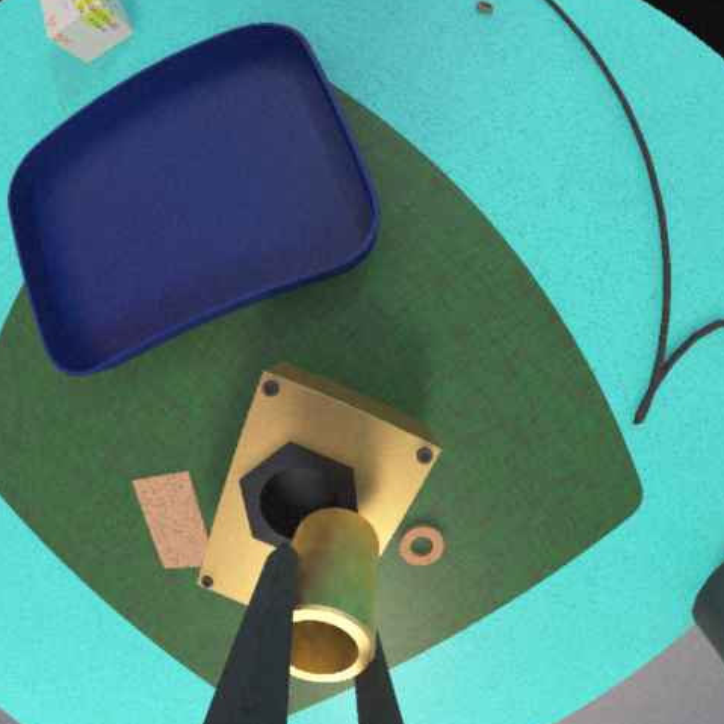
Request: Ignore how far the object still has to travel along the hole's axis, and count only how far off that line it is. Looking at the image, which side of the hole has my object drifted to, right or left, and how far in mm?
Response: Right, 18.9 mm

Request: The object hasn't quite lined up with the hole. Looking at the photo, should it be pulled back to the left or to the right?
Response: It should be pulled back to the left.

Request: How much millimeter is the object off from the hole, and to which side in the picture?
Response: 18.9 mm to the right

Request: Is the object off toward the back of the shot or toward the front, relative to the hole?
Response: Toward the back

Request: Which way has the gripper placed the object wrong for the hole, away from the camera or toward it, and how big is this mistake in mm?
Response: Away from the camera, 5.0 mm.

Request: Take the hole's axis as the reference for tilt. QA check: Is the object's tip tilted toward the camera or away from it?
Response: The tip is tilted 3° toward the camera.
